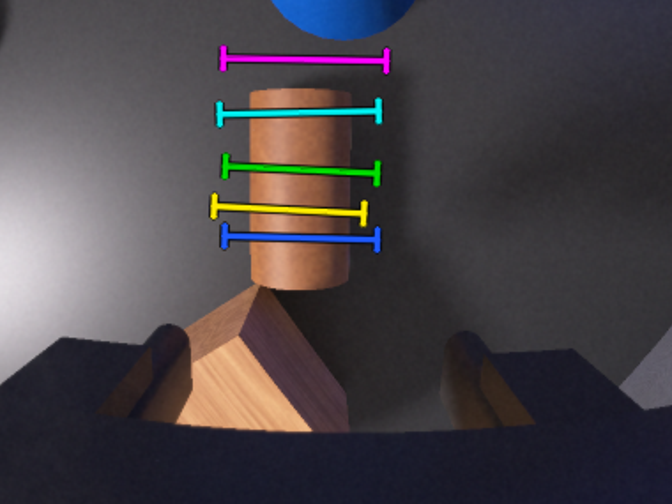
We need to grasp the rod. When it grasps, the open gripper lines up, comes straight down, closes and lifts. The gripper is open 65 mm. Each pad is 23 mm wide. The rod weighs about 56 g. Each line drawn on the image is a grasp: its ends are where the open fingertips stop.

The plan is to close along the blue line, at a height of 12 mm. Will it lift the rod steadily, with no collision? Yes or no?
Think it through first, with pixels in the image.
Open fingertips: (224, 236) and (377, 239)
Way in: clear.
The fingers overlap it by 28 mm from their tips.
Width at the pads: 39 mm
Once gripped, the pads press on it head-on.
Weight: about 56 g
Center of mass: (300, 186), 23 mm horizontally from the middle of where it's gripped
The pads can hold that.
Answer: Yes
